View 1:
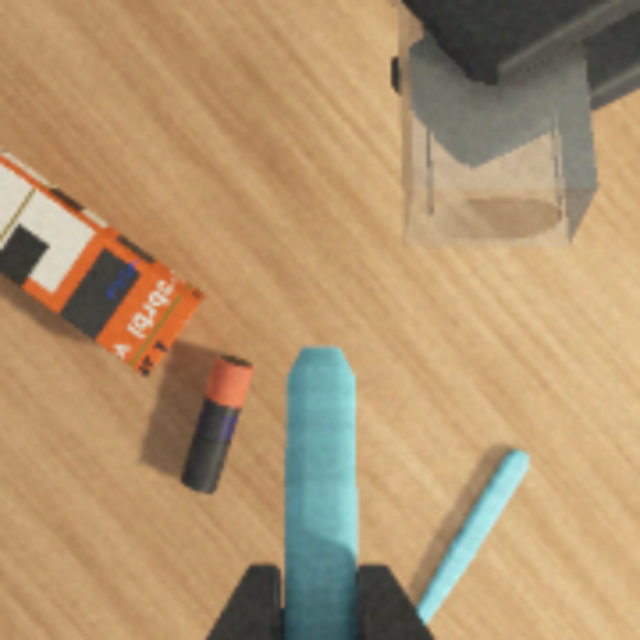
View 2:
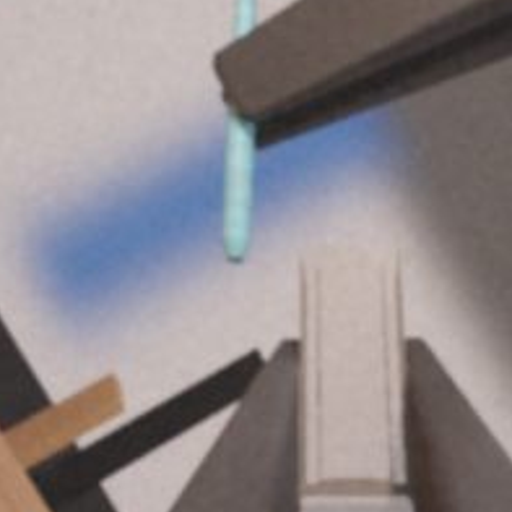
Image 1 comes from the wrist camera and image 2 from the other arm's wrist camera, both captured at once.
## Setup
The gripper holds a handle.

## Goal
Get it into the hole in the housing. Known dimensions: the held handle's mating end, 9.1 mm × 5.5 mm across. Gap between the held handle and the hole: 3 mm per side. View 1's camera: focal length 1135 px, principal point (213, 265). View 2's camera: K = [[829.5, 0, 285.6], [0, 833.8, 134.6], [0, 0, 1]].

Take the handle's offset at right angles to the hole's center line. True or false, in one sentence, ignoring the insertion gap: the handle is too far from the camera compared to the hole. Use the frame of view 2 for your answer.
True, it is too far from the camera.
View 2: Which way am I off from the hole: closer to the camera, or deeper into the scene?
Deeper into the scene.
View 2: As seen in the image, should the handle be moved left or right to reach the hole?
Right
